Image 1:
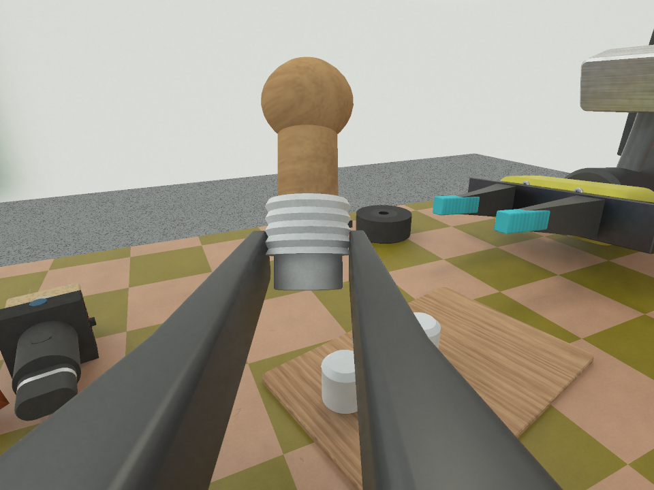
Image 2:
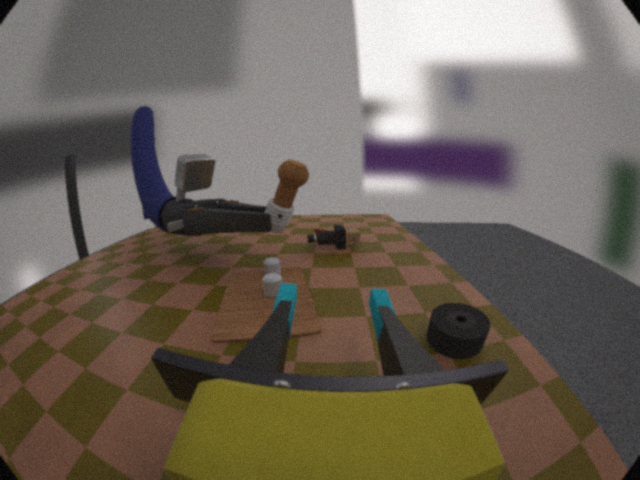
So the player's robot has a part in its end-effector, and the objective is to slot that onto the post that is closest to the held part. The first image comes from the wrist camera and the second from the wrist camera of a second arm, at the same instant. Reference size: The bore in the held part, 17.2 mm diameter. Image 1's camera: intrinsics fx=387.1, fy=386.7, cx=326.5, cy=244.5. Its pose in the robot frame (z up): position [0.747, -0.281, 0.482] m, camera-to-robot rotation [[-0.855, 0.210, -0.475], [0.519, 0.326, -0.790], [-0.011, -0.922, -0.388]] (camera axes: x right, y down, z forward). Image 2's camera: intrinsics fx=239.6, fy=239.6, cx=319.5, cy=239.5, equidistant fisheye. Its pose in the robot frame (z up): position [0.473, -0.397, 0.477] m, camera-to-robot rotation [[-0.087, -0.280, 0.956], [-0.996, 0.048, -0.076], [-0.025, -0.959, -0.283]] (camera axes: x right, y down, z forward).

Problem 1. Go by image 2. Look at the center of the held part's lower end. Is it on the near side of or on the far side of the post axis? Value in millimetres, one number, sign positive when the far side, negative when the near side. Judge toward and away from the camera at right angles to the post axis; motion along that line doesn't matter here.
10.5

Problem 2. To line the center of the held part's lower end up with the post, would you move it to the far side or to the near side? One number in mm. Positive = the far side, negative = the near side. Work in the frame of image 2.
-10.5

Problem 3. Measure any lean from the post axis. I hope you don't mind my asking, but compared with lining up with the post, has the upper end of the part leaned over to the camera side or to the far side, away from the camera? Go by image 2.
Camera side

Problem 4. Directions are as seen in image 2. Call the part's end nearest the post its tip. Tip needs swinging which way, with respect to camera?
Toward the camera.
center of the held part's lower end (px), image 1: (308, 288)
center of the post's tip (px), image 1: (345, 361)
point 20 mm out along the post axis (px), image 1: (345, 309)
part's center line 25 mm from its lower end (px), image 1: (308, 205)
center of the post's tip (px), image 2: (271, 259)
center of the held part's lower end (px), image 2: (273, 227)
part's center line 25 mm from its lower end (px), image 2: (281, 205)
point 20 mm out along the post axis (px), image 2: (269, 239)
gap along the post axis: 29.1 mm
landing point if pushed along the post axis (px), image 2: (275, 255)
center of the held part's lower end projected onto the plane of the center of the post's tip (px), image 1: (311, 366)
